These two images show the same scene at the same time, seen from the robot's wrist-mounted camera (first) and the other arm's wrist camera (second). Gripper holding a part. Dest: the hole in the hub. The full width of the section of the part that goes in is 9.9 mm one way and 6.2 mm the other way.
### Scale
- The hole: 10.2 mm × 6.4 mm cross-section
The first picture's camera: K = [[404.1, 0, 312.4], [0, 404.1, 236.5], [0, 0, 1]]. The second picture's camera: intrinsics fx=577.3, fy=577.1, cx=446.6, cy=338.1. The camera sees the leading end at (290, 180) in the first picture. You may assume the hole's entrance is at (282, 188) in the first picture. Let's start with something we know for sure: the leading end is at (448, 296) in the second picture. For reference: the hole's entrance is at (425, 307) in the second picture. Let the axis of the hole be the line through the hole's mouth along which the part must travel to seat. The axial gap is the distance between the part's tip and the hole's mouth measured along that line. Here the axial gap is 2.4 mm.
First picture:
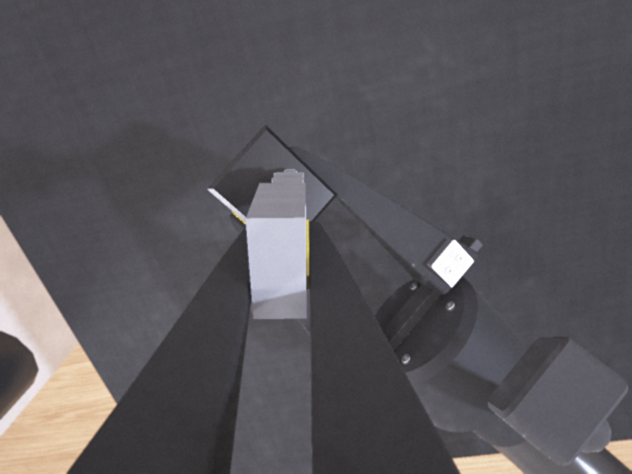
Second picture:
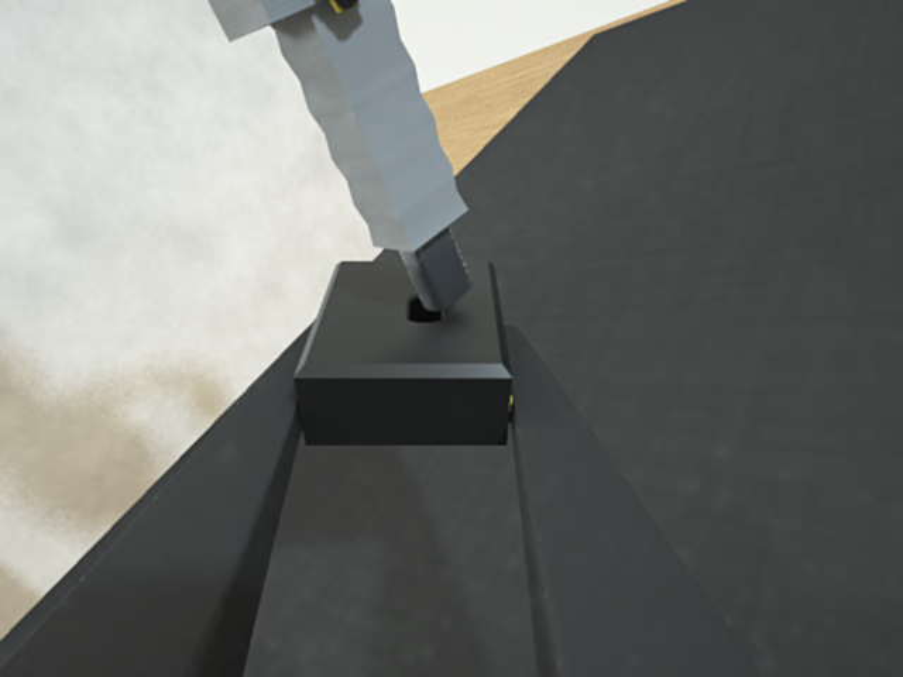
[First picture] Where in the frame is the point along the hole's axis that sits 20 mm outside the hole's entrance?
(291, 189)
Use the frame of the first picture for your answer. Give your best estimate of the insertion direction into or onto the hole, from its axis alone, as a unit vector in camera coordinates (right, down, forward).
[-0.24, -0.13, 0.96]
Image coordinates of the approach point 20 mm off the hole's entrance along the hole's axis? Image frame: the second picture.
(422, 207)
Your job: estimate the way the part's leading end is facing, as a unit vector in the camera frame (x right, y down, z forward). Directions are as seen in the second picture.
[0.34, 0.78, 0.52]
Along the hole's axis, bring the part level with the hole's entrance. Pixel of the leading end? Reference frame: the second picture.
(448, 307)
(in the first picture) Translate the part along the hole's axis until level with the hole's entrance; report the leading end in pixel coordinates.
(289, 180)
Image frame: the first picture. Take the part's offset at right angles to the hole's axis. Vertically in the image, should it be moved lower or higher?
Lower
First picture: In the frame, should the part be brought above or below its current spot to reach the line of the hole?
Below
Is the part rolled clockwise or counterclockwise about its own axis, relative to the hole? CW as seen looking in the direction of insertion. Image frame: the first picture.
clockwise
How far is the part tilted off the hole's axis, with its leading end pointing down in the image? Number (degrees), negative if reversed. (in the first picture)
-15
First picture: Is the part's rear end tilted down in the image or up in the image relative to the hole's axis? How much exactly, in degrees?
15° down
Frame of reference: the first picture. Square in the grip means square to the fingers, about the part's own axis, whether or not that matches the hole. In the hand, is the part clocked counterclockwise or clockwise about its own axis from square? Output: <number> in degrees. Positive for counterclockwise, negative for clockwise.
0
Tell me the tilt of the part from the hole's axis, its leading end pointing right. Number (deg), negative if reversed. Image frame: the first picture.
+13
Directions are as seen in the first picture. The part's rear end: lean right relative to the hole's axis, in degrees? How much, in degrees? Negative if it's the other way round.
-13
